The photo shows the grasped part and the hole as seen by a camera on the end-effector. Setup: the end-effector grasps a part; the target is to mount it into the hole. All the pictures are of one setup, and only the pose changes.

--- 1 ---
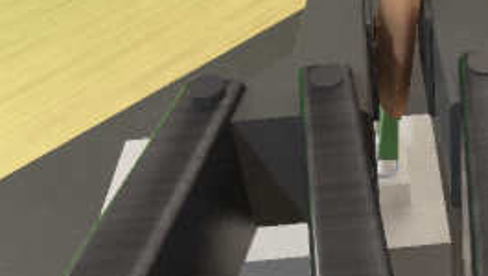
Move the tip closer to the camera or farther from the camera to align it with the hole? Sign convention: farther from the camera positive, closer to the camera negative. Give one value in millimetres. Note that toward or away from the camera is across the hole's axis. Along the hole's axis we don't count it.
+4.2
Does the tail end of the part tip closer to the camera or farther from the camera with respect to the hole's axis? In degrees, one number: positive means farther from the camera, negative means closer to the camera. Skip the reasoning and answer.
-1.3
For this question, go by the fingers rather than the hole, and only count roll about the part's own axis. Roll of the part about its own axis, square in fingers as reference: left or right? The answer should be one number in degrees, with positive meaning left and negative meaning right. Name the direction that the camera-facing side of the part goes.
+0.1
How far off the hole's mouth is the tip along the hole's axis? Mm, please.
4.7 mm

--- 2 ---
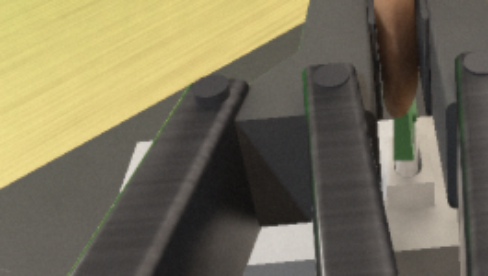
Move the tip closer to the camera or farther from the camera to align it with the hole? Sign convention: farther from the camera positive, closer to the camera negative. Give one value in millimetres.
+1.3
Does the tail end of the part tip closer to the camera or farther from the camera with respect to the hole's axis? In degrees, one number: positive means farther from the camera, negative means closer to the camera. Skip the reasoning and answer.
-1.6
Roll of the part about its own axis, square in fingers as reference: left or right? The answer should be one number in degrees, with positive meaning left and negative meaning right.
+8.9
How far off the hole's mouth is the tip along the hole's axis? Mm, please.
0.5 mm

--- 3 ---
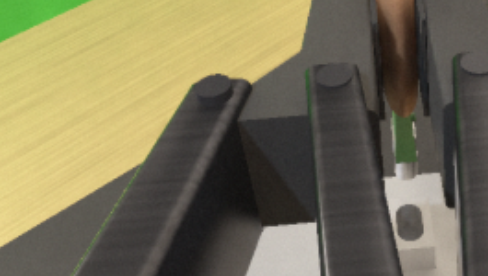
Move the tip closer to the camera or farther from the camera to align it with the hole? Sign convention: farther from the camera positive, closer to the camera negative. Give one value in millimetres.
0.0
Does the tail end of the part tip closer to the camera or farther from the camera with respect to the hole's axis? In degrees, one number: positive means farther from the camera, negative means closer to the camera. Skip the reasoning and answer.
0.0
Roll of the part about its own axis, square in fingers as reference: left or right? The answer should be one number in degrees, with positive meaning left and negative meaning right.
0.0
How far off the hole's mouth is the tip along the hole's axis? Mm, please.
16.4 mm

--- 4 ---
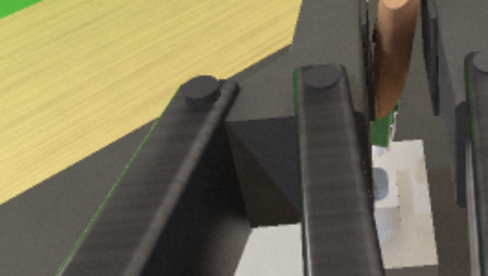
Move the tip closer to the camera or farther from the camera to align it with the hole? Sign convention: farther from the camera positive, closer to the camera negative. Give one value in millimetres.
0.0
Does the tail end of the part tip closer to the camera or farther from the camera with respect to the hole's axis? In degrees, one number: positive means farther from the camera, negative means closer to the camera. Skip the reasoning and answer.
-14.0
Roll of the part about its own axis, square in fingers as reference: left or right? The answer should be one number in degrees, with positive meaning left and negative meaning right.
+17.0
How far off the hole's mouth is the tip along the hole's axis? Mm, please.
12.5 mm

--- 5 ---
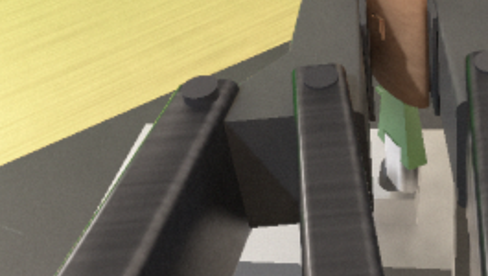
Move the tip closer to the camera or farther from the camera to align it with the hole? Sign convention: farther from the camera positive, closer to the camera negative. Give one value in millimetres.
+3.3
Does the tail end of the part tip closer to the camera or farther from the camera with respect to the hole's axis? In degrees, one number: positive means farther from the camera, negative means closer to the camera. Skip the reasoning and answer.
+9.0
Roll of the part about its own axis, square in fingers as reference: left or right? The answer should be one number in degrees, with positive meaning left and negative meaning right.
-23.8
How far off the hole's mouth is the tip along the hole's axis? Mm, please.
1.2 mm

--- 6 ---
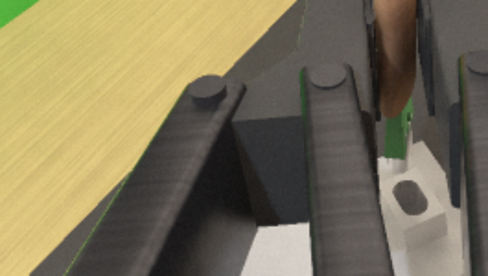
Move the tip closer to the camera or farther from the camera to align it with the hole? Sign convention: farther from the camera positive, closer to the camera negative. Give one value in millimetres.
-2.8
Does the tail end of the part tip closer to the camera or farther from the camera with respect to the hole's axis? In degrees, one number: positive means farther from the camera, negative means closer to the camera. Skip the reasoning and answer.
-3.1
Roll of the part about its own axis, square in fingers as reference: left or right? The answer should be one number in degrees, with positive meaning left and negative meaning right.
+13.2
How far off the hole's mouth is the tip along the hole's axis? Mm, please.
8.4 mm

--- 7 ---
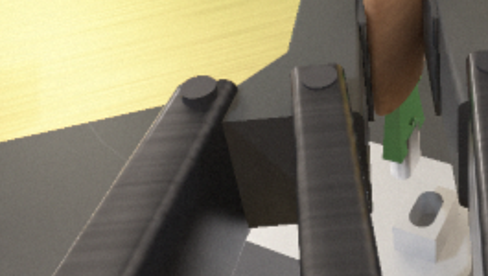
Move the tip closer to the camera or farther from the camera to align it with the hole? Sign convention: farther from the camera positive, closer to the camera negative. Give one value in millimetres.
-0.7
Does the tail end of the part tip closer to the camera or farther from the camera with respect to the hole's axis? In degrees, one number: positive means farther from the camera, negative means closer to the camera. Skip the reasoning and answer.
0.0
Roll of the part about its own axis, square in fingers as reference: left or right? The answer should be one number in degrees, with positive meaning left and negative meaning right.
+25.7
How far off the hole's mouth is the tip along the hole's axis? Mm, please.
11.8 mm
